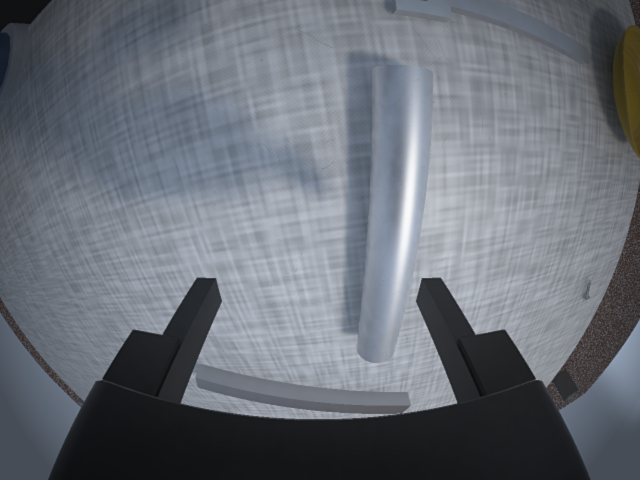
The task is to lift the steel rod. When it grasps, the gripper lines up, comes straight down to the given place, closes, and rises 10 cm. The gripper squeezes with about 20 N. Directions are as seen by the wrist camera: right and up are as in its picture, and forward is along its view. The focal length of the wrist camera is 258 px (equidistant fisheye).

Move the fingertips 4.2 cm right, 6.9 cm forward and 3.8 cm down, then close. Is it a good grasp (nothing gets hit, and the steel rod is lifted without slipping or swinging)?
No.

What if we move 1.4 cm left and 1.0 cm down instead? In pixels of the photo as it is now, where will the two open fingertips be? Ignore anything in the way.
[191, 308] and [384, 312]

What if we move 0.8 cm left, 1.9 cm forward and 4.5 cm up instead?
[218, 189] and [387, 187]

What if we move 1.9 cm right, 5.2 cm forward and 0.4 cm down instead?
[282, 280] and [415, 278]

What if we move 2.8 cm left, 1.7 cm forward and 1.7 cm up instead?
[182, 246] and [347, 247]
